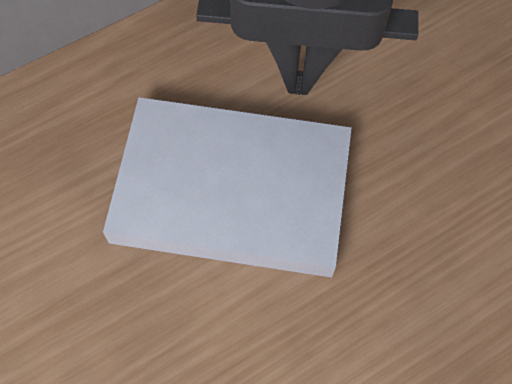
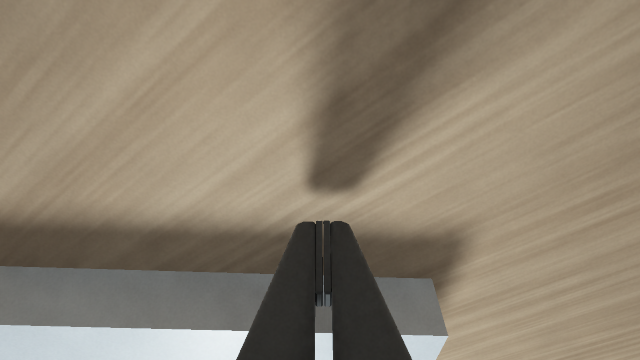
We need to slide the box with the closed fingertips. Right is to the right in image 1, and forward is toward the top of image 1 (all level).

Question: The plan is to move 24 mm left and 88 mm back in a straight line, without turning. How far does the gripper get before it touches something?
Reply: About 27 mm
